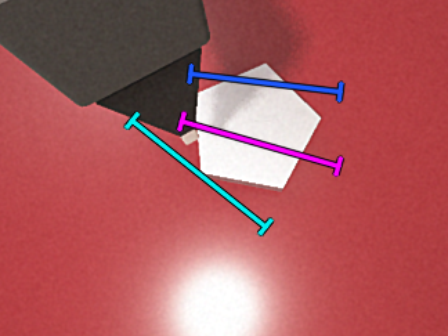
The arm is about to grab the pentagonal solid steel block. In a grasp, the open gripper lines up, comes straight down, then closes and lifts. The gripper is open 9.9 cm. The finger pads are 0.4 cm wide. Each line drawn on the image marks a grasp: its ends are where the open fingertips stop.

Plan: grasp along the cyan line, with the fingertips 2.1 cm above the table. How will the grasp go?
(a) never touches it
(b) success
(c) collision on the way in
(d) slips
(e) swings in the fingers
a
